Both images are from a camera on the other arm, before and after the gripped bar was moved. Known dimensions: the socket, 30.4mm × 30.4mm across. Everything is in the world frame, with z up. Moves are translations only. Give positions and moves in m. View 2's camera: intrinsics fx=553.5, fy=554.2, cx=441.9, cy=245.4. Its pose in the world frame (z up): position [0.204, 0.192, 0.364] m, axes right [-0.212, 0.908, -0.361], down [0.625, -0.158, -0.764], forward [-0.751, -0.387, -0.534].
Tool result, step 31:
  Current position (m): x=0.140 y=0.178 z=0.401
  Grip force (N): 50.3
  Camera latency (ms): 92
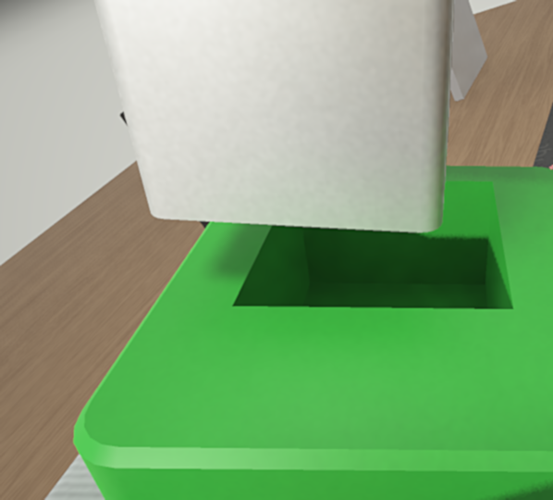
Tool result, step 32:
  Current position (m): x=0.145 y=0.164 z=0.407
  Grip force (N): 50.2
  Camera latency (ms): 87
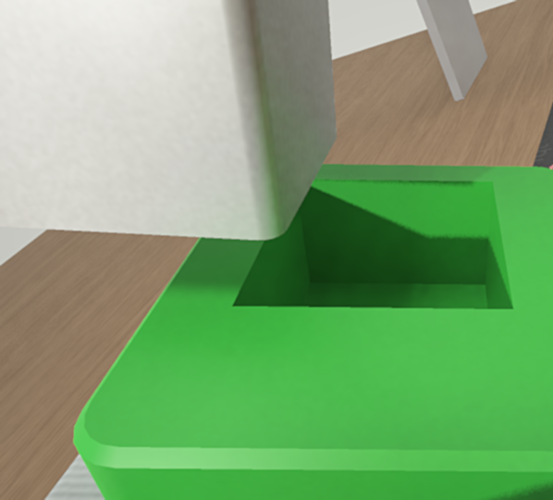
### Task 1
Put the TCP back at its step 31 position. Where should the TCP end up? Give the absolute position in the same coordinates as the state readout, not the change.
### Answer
x=0.140 y=0.178 z=0.401

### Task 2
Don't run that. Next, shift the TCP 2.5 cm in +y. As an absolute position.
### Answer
x=0.145 y=0.189 z=0.407
